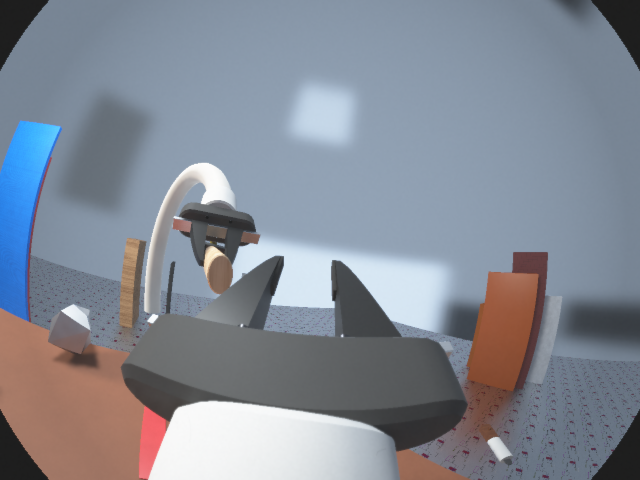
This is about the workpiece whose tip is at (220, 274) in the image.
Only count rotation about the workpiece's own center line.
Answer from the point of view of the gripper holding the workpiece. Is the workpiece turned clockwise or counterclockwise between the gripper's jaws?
clockwise
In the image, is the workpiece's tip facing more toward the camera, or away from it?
toward
